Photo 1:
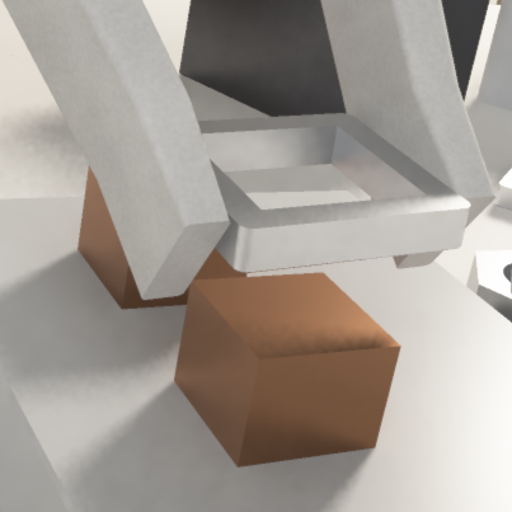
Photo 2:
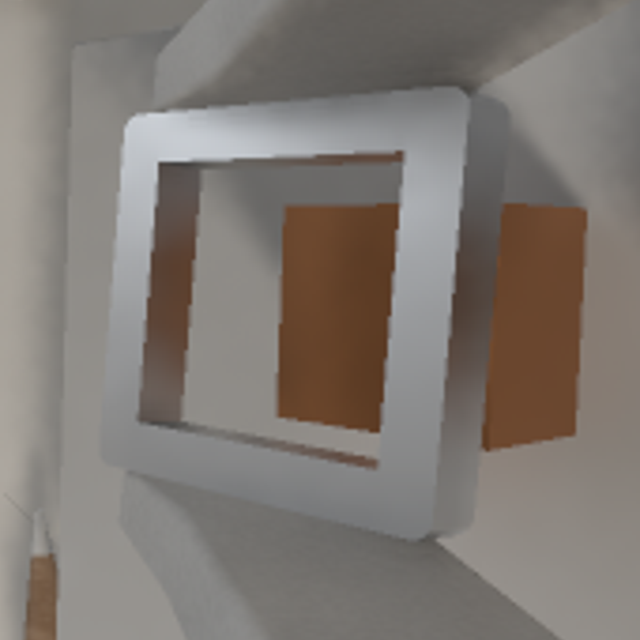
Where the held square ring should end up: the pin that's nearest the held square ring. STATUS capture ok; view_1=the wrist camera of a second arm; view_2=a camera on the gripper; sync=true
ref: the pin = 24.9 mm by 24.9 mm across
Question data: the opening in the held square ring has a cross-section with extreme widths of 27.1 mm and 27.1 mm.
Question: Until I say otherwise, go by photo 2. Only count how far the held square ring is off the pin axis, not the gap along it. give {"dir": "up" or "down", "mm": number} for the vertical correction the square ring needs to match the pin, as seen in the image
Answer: {"dir": "down", "mm": 1.8}

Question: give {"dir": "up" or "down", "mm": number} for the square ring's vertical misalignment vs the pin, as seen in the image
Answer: {"dir": "up", "mm": 1.8}

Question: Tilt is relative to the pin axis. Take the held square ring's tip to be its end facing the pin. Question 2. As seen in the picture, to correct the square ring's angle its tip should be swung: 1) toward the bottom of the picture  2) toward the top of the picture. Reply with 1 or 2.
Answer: 2

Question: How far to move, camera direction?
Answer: 2.6 mm away from the camera.

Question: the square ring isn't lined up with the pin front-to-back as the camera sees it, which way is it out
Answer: forward, toward the camera
